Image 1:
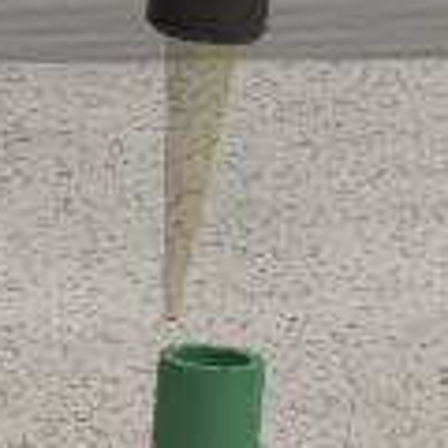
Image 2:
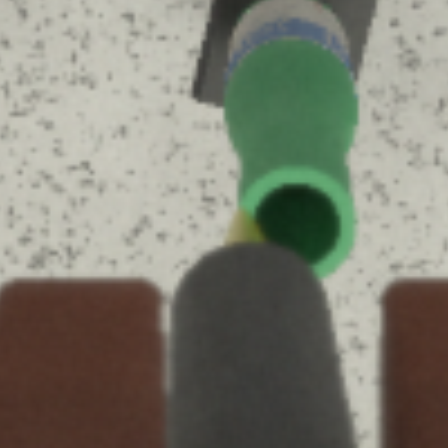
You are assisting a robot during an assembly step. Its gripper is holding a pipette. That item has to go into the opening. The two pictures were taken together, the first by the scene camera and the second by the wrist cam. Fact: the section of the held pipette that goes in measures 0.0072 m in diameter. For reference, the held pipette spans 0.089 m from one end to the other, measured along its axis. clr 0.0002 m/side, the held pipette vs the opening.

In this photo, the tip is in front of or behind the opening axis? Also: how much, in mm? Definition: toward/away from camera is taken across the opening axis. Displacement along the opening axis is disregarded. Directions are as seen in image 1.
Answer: 2 mm in front

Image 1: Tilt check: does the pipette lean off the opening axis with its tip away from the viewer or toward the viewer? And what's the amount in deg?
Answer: 1 degree toward

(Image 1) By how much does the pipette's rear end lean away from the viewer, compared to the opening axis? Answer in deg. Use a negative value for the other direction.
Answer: 1

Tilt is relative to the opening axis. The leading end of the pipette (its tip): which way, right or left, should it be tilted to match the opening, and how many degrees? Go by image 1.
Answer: Right, 2°

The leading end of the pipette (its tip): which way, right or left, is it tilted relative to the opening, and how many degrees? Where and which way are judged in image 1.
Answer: Left, 2°
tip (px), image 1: [169, 318]
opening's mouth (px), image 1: [212, 357]
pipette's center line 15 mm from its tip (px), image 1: [188, 165]
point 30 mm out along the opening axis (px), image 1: [239, 50]
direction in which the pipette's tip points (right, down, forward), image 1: [-0.12, 0.97, 0.21]
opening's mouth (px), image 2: [296, 226]
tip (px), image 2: [241, 216]
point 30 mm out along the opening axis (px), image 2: [300, 325]
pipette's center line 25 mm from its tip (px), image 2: [248, 303]
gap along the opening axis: 4 mm
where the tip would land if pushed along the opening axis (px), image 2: [242, 205]
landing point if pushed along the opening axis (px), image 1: [166, 358]

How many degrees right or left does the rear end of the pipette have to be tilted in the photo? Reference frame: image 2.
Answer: 2° left.

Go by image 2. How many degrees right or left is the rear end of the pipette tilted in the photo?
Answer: 2° right.
